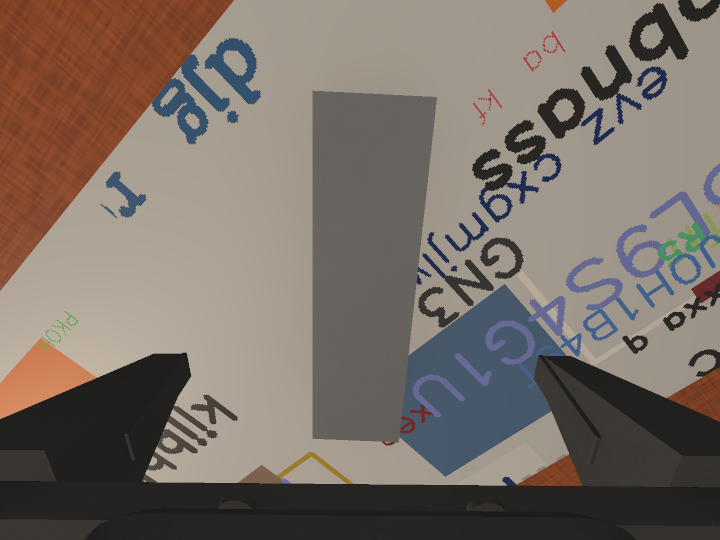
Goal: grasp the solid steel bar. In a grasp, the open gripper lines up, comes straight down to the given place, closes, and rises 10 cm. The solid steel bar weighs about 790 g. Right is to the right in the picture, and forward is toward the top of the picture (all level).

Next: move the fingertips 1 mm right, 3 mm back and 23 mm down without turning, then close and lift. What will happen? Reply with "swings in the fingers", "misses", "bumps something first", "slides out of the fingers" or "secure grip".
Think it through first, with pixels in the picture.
Open fingertips: (221, 329) and (506, 331)
Their height above the table: 32 mm
Way in: clear.
Between the pads: nothing. They close 7 mm short of it.
Answer: misses
